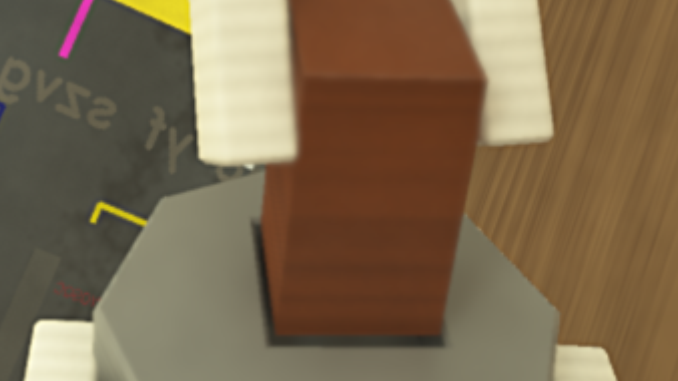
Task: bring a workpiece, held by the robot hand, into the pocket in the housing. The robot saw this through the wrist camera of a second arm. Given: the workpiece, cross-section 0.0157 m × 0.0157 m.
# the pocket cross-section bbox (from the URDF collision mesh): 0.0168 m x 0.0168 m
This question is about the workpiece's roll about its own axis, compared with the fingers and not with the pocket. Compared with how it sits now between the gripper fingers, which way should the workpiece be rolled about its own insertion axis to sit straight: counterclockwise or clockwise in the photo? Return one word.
counterclockwise
